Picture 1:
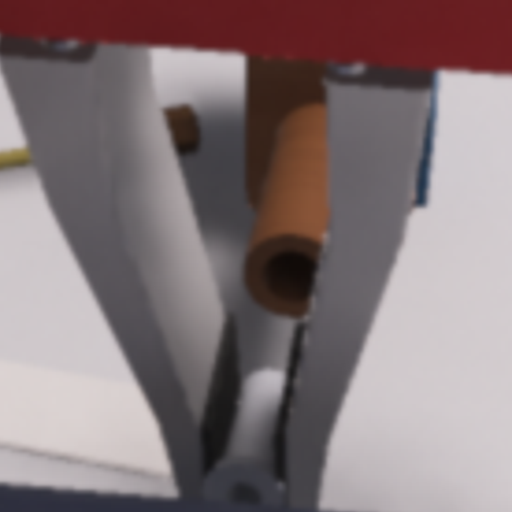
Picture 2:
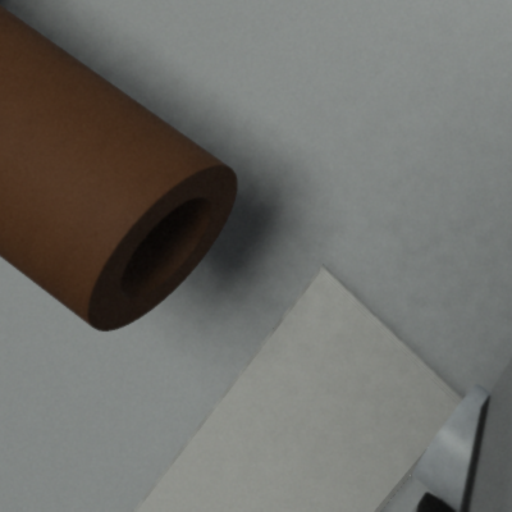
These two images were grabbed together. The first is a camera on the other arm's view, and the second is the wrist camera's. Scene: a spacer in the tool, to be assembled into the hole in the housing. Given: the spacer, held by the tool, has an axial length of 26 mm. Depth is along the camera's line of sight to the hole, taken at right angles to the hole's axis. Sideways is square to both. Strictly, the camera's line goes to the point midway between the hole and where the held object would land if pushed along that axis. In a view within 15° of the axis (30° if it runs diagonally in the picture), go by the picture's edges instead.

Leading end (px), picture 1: (271, 393)
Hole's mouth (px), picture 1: (292, 276)
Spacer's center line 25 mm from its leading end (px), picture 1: (245, 490)
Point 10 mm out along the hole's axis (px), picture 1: (286, 308)
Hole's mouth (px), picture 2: (167, 247)
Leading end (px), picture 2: (445, 429)
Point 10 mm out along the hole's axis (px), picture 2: (250, 308)
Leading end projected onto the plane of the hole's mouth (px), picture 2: (186, 239)
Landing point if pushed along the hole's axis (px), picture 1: (292, 289)

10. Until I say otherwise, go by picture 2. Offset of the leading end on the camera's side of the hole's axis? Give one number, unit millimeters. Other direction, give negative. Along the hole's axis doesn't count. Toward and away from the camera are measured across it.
-2

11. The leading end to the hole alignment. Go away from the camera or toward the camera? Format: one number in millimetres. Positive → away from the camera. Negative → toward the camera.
-2

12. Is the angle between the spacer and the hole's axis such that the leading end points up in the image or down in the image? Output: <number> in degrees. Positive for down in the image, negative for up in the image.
-2

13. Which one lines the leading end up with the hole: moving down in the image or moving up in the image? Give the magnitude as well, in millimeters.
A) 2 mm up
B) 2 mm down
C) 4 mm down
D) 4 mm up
B

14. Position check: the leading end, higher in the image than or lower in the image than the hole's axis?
Higher

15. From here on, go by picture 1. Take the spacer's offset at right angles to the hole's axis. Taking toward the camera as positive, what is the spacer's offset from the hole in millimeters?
-3 mm

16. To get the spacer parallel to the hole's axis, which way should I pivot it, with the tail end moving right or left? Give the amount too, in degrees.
Right, 2°

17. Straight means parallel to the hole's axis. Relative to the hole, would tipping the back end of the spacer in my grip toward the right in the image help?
Yes
